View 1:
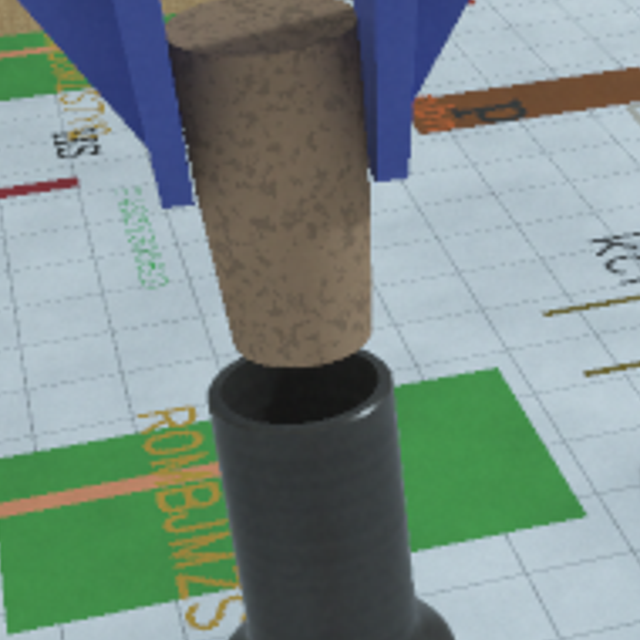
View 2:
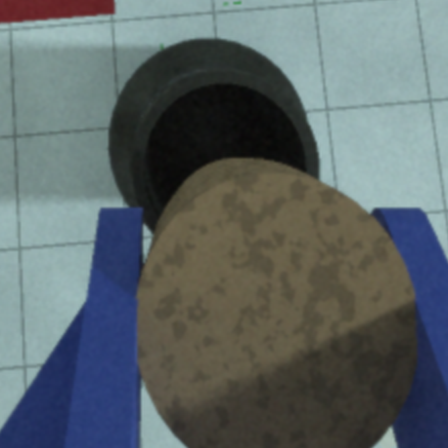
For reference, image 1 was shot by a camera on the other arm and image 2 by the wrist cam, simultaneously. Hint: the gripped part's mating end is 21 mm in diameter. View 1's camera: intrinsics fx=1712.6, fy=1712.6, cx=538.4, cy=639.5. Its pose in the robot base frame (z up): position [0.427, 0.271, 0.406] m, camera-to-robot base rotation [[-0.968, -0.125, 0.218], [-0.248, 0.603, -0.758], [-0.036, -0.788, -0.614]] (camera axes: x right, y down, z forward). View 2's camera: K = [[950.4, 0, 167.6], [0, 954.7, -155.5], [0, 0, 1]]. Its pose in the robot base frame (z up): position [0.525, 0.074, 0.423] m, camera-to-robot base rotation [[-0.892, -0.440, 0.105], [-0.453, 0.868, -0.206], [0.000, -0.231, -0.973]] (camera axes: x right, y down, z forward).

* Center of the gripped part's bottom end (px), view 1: [303, 333]
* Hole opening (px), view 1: [299, 383]
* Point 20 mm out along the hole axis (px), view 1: [280, 246]
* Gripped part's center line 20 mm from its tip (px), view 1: [283, 186]
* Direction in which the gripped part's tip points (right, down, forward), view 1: [0.04, 0.79, 0.61]
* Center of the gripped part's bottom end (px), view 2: [239, 237]
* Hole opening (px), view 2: [224, 167]
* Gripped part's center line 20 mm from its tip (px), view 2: [254, 272]
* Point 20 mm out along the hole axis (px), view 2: [235, 185]
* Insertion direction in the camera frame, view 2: [0.00, 0.23, 0.97]
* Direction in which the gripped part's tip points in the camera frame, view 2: [0.00, 0.23, 0.97]
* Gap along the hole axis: 10.9 mm
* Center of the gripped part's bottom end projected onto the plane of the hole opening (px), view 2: [233, 223]
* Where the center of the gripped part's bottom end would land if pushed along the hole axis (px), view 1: [312, 407]
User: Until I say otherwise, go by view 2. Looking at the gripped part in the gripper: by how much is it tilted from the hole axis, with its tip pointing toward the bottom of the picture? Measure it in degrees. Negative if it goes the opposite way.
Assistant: 0
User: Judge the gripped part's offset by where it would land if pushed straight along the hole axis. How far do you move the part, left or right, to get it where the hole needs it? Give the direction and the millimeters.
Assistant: 1.0 mm left
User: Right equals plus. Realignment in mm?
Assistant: -1.0 mm
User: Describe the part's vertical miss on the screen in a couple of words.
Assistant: Too far down
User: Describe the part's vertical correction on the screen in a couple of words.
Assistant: Move it up
